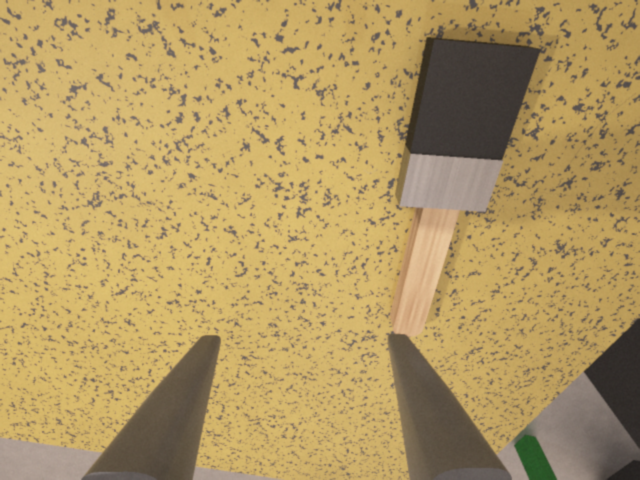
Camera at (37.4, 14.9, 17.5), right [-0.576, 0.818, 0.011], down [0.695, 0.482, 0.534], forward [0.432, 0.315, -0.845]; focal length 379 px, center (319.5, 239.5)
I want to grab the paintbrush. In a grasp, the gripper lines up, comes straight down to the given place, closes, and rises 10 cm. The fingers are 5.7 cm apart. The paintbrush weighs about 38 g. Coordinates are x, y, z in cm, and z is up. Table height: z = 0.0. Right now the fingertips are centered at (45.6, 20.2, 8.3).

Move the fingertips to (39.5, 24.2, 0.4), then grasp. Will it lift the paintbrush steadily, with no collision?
Yes

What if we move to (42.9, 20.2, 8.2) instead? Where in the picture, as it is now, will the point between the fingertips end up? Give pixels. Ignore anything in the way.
(353, 286)

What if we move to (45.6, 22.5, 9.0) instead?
(358, 379)
